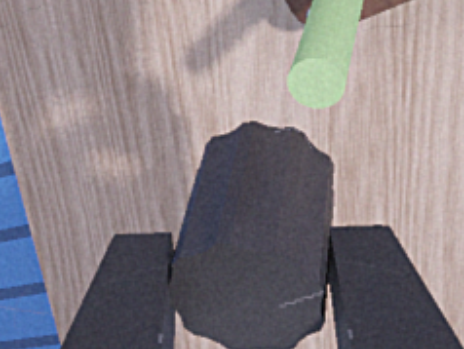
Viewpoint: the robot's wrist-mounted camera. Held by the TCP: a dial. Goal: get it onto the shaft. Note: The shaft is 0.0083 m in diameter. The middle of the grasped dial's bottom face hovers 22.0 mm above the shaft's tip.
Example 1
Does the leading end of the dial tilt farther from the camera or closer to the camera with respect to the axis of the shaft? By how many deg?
closer, 4 deg
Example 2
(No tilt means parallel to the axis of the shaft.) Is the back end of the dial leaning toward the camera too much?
No
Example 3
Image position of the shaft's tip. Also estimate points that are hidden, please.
(315, 83)
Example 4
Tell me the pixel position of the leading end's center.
(266, 174)
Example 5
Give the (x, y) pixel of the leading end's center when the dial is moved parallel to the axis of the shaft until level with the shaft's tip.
(293, 88)
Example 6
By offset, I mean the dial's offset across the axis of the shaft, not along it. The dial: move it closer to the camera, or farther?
Closer
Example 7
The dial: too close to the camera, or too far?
Too far
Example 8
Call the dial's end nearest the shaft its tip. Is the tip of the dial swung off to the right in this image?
No.
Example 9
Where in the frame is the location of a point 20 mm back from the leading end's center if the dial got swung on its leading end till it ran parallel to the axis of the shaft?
(231, 285)
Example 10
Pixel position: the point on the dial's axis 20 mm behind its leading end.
(244, 298)
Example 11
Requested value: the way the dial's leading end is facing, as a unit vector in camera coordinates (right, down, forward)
[0.21, -0.60, 0.77]
